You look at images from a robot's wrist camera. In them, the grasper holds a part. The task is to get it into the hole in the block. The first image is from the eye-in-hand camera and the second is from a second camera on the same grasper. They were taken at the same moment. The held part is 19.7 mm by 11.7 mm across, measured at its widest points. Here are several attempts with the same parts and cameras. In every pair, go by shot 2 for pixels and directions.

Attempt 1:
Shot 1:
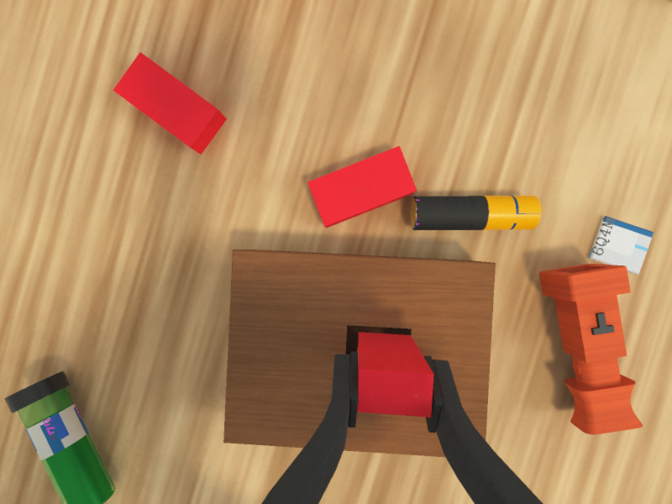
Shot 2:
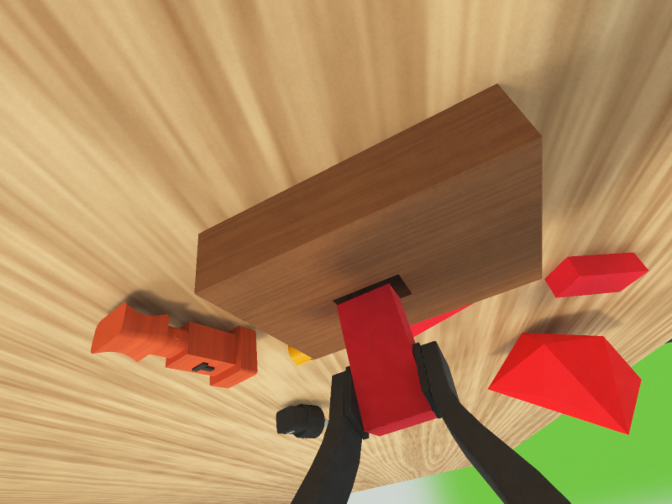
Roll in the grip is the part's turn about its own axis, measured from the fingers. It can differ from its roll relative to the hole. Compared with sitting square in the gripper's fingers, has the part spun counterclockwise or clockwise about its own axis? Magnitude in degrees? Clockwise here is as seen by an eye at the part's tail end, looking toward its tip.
0 deg
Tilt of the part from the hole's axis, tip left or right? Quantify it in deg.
1 deg left
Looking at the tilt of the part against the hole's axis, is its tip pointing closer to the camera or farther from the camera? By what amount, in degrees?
1 deg farther
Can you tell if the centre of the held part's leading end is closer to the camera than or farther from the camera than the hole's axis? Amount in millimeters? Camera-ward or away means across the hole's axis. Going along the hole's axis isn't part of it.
1 mm farther
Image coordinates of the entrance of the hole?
(373, 297)

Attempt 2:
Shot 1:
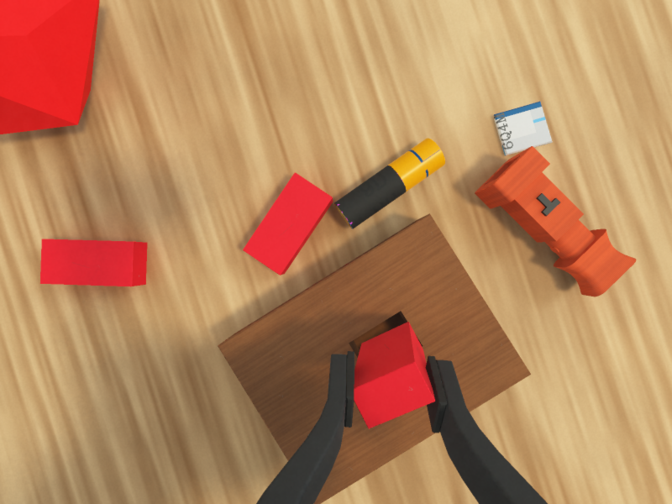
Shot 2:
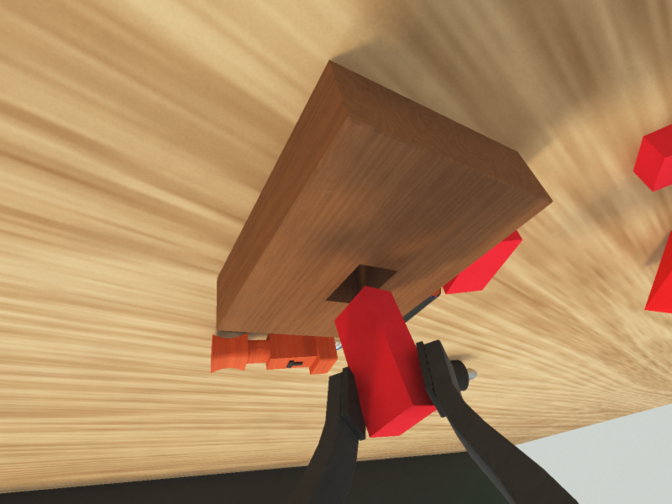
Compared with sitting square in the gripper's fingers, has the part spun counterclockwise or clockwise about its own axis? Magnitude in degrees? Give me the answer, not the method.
31 deg counterclockwise
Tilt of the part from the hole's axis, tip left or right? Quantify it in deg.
6 deg left
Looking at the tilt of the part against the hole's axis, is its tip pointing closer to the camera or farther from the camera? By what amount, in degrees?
7 deg farther
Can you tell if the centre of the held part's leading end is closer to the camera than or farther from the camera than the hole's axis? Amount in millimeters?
2 mm farther
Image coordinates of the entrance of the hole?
(360, 286)

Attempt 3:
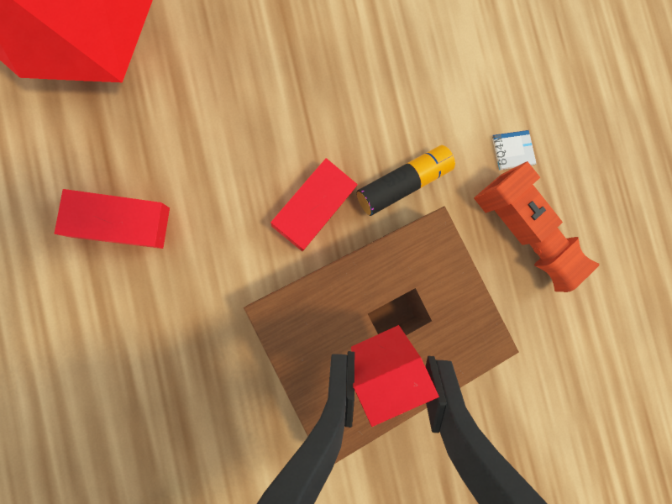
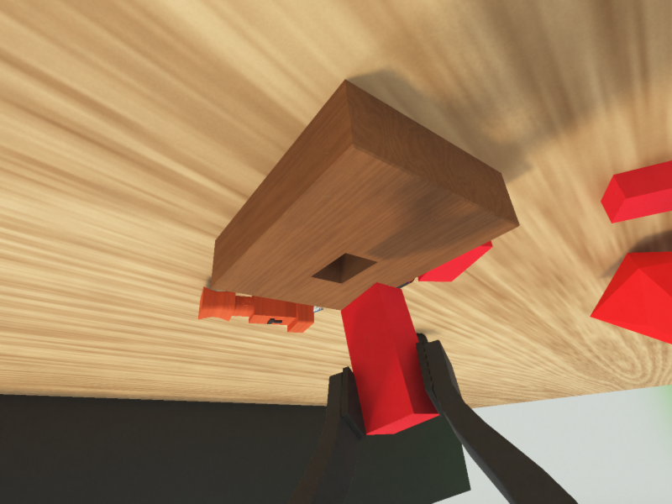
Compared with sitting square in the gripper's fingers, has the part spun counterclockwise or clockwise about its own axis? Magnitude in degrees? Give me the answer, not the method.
28 deg counterclockwise
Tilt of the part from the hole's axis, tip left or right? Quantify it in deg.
7 deg left
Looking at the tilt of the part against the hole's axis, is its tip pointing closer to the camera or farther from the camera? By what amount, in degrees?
9 deg farther
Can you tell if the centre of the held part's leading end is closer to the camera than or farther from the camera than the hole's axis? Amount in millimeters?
15 mm closer
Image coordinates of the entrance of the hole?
(343, 269)
